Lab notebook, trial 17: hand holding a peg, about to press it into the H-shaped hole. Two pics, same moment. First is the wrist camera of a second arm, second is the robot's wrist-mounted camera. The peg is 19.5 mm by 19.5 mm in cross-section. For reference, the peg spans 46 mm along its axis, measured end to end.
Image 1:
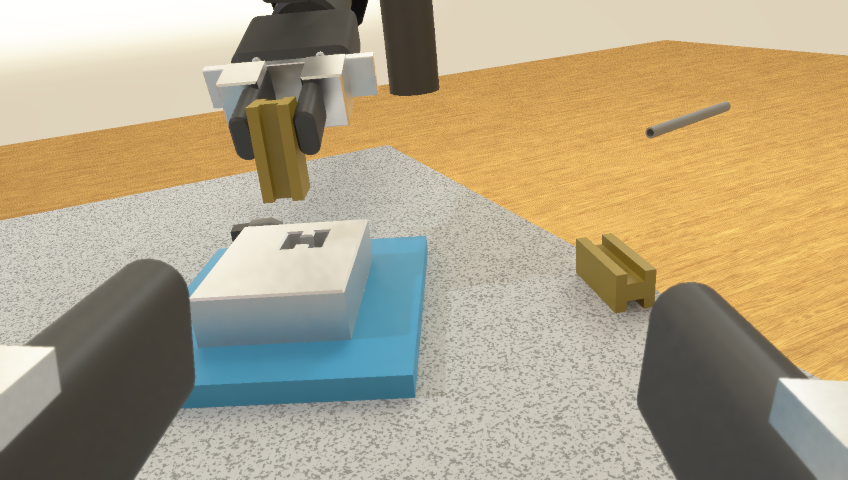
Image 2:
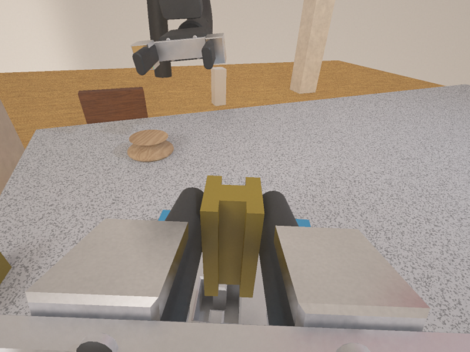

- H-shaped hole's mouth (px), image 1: (304, 239)
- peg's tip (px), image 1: (287, 195)
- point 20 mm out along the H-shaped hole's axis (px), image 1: (297, 201)
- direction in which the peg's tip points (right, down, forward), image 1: [0.08, 0.92, 0.38]
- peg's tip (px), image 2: (229, 275)
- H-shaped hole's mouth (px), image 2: (218, 298)
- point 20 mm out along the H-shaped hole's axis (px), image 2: (218, 274)
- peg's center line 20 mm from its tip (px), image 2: (230, 244)
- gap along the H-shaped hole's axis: 23.0 mm
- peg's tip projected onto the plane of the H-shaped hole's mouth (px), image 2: (228, 303)
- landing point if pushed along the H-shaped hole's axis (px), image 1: (295, 238)
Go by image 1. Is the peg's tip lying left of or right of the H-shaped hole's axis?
left
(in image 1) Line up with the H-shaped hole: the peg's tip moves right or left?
right
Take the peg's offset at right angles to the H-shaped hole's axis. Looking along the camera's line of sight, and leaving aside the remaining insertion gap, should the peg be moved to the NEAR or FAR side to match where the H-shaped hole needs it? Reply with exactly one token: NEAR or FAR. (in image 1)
NEAR
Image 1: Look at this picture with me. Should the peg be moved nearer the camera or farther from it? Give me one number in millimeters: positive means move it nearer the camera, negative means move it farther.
+3.4 mm
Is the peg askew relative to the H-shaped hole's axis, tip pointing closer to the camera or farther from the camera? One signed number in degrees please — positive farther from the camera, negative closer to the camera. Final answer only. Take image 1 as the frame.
0
